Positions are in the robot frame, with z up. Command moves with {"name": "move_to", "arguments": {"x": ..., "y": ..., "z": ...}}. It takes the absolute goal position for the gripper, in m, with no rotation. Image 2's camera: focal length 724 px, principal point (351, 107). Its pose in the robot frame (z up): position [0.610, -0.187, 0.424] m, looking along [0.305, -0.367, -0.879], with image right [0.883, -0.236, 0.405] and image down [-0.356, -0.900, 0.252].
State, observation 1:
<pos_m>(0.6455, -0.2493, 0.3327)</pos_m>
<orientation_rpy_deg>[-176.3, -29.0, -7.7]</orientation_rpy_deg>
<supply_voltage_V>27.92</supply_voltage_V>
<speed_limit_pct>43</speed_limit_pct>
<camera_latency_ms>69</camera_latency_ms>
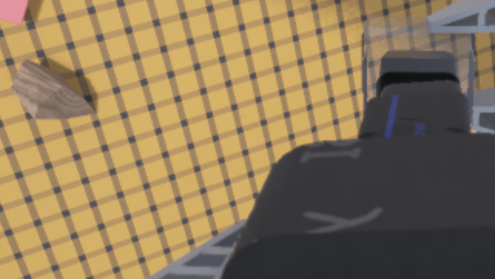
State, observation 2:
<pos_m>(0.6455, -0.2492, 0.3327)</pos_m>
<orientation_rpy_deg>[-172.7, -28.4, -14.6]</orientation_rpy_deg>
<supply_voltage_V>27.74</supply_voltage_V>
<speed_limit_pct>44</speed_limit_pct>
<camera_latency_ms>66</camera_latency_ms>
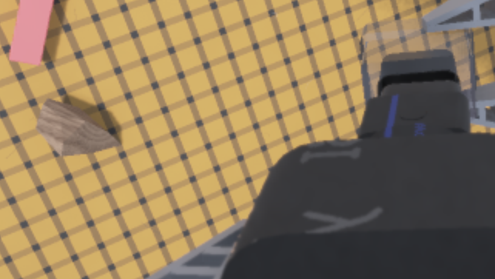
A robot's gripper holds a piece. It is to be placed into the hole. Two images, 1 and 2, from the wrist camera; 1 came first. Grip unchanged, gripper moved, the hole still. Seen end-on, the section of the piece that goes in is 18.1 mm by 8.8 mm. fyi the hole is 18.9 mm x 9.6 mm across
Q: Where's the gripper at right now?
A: (0.6455, -0.2492, 0.3327)

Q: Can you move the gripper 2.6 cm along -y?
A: {"name": "move_to", "arguments": {"x": 0.6455, "y": -0.2752, "z": 0.3327}}
